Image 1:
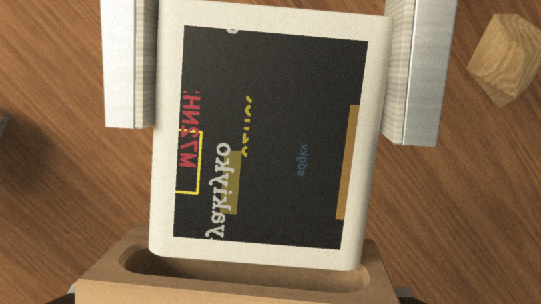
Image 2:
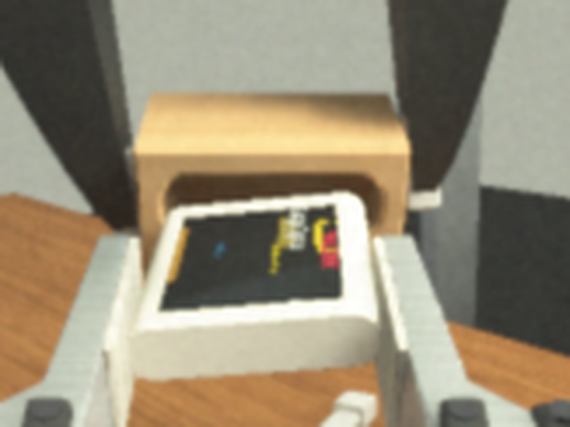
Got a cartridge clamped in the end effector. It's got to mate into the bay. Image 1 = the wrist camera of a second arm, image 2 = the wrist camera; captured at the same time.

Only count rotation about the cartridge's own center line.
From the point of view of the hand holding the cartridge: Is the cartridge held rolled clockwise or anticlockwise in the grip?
Anticlockwise

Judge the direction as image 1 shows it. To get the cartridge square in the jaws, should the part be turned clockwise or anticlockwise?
Clockwise

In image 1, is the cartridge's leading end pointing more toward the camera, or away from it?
Away
